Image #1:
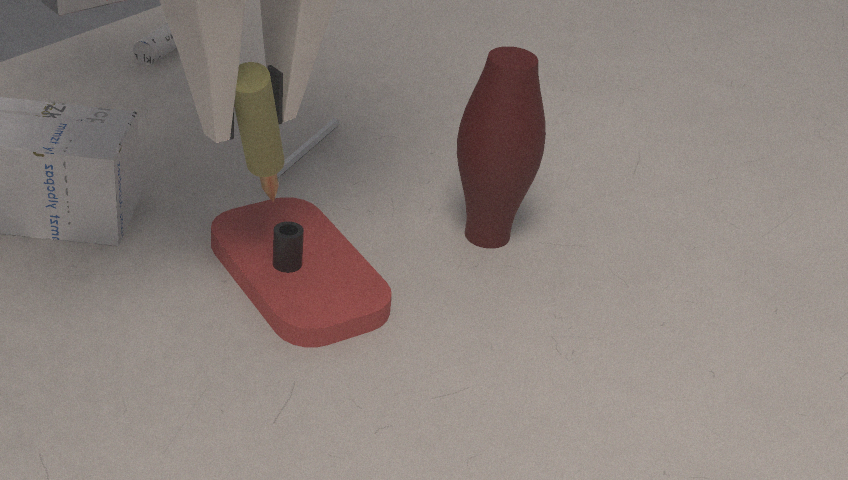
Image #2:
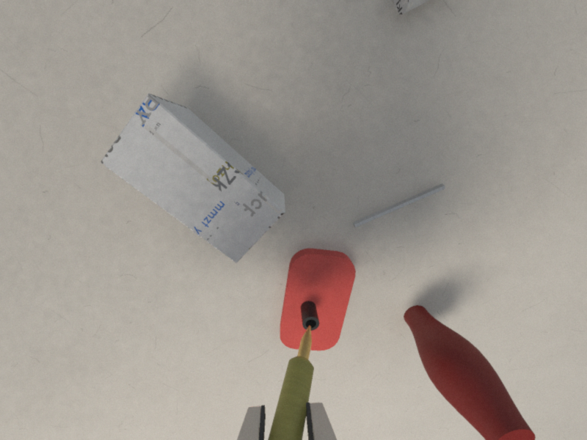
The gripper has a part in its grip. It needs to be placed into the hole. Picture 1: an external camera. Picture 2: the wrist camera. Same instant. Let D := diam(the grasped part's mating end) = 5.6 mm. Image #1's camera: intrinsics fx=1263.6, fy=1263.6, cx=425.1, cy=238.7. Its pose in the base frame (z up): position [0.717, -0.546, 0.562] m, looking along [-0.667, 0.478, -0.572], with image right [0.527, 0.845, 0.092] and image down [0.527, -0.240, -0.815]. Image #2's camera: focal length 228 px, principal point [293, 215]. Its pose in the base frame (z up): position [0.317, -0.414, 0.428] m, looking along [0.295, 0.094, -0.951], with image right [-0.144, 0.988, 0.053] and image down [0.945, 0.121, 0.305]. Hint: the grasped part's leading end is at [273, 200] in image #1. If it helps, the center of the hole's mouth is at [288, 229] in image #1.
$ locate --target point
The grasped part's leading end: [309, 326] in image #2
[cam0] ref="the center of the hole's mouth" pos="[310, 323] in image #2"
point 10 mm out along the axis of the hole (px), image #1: [289, 204]
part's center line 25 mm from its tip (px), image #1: [263, 153]
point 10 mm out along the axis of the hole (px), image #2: [313, 337]
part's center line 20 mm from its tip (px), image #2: [301, 364]
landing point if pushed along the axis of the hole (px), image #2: [307, 314]
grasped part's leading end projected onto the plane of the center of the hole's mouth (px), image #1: [272, 222]

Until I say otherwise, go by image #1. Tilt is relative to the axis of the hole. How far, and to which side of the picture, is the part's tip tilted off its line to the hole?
7° to the right

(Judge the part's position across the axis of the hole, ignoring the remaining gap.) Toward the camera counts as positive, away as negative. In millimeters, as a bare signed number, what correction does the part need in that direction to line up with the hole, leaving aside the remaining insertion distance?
4.3

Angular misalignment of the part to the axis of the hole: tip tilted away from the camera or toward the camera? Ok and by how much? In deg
20° away

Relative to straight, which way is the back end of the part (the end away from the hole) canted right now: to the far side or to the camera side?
Camera side

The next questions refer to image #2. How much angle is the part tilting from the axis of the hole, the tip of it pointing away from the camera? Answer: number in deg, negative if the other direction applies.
-9

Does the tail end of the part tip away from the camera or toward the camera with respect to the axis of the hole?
away
